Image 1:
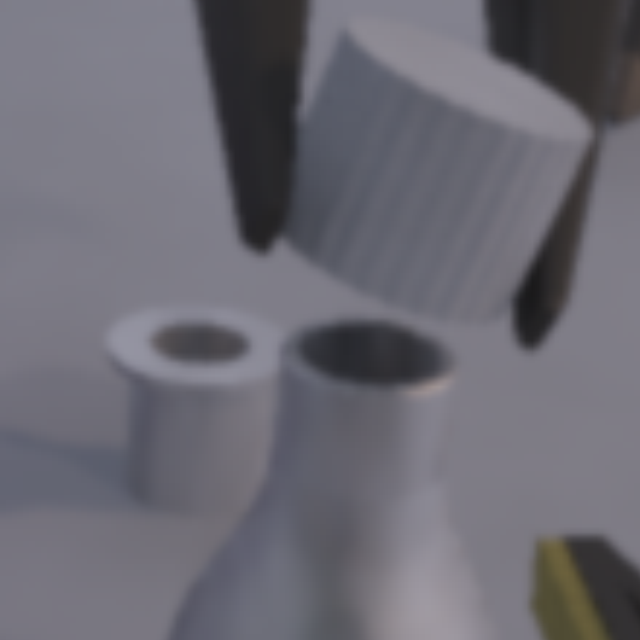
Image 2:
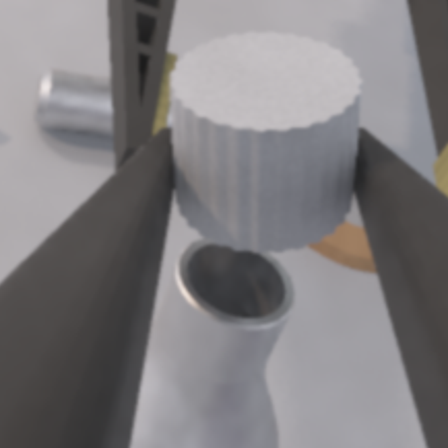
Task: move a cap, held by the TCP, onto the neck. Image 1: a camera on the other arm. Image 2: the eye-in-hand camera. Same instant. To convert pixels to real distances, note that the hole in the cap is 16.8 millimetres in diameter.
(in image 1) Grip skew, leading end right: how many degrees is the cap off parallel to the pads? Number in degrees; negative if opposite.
0.0
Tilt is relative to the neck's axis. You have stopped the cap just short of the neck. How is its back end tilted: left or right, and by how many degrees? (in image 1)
Right, 17.4°
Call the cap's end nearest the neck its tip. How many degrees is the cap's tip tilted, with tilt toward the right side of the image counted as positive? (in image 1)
-17.4°
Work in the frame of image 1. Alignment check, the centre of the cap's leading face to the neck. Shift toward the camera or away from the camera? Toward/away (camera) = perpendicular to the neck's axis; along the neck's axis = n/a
away
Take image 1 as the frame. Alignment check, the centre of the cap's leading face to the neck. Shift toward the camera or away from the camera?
away
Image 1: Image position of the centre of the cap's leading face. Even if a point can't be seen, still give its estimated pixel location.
(387, 256)
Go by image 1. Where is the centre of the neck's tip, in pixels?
(370, 353)
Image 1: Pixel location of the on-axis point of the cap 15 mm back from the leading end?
(457, 102)
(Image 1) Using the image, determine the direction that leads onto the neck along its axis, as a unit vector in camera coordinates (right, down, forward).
[-0.07, 0.86, 0.50]
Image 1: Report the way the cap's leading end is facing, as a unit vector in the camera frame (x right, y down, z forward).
[-0.36, 0.80, 0.47]
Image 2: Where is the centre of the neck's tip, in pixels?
(236, 279)
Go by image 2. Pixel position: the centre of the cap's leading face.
(263, 194)
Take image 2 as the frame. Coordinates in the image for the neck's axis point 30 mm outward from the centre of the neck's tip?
(315, 95)
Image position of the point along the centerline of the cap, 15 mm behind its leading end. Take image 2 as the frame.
(265, 95)
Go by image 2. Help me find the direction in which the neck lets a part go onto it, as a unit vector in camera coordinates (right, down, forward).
[-0.30, 0.80, 0.53]
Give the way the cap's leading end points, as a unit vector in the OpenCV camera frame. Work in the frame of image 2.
[0.00, 0.84, 0.54]
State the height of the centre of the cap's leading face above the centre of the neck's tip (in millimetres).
11.2 mm
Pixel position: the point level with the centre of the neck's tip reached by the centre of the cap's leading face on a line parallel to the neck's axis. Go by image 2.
(237, 256)
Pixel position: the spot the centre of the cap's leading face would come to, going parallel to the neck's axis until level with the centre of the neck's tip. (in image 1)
(373, 373)
